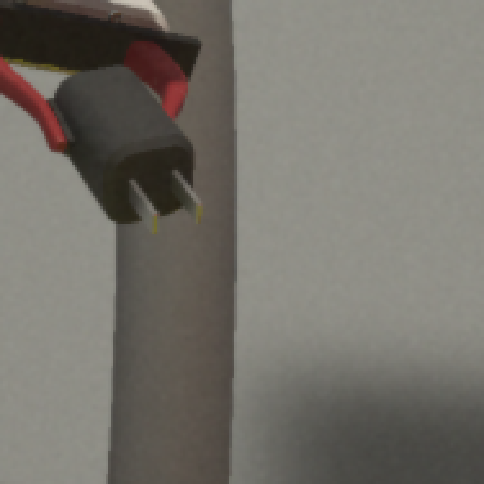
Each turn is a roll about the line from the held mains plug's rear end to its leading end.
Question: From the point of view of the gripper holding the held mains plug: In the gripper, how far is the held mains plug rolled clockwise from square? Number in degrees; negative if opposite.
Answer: +18.3
